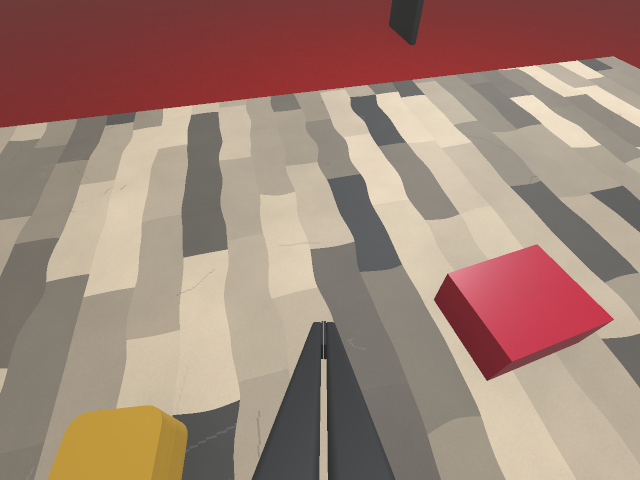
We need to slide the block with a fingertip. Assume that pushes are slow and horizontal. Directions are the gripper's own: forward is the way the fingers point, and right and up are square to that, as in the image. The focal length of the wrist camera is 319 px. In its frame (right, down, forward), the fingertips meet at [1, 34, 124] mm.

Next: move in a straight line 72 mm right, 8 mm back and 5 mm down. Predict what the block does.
It slides, and turns counterclockwise by about 25° (seen from above).

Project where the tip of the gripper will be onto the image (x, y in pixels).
[519, 352]

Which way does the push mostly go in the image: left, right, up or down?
right
